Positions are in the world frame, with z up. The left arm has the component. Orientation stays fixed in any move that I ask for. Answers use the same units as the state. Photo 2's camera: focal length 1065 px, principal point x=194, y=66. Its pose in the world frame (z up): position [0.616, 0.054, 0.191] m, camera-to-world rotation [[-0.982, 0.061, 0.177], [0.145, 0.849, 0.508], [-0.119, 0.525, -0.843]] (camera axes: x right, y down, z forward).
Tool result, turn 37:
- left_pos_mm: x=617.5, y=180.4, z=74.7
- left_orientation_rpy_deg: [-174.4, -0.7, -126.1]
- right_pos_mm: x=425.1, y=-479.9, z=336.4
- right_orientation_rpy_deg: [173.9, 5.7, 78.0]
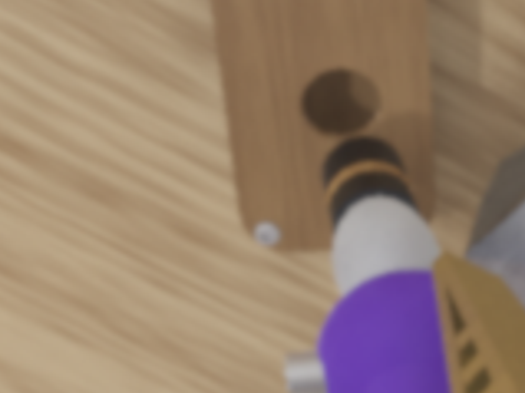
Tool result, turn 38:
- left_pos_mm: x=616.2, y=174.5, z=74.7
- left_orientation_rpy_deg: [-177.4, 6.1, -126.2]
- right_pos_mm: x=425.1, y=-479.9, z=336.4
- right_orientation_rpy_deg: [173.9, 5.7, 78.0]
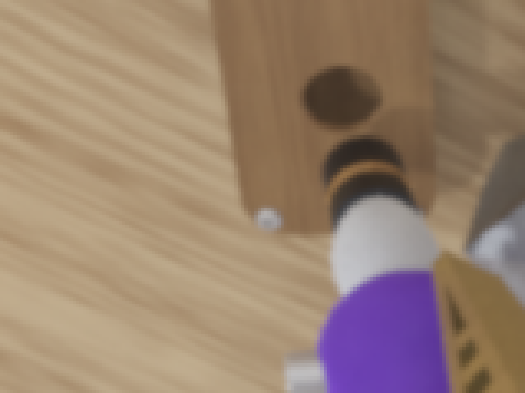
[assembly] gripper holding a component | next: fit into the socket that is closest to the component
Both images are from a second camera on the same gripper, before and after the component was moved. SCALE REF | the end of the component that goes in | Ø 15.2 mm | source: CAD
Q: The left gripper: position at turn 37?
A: x=617.5, y=180.4, z=74.7
